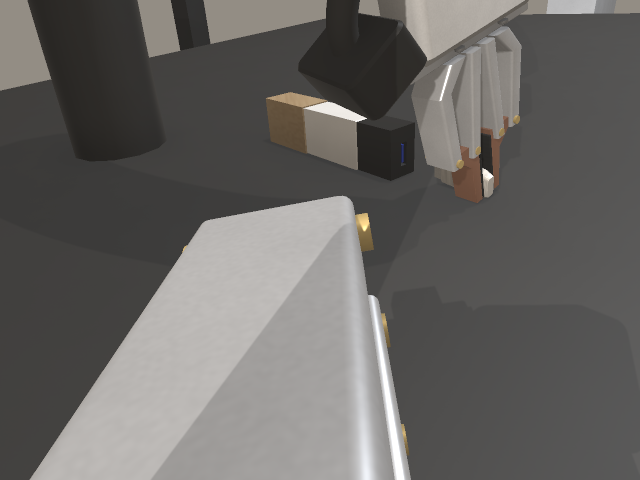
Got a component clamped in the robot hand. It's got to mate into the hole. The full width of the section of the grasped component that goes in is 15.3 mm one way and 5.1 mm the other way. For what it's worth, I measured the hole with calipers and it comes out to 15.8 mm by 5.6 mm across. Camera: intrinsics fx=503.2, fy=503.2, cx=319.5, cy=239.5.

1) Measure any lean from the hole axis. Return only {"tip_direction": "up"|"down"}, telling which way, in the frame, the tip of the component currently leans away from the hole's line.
{"tip_direction": "up"}
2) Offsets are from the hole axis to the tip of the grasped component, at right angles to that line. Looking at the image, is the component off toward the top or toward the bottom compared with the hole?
It's off toward the bottom of the image.
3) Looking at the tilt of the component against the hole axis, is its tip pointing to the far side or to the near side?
near side
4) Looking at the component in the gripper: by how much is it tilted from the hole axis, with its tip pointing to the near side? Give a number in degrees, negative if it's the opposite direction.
5
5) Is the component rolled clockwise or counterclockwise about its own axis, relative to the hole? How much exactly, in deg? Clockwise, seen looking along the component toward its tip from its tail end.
counterclockwise, 14 deg
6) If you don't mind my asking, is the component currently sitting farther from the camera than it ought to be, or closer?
farther
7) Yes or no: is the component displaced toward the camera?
No
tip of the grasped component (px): (436, 165)
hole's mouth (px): (403, 153)
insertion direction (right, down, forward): [-0.63, -0.34, 0.70]
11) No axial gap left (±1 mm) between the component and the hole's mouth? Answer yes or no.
no
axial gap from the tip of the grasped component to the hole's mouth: 24 mm
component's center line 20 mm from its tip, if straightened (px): (462, 173)
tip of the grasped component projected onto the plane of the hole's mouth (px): (407, 156)
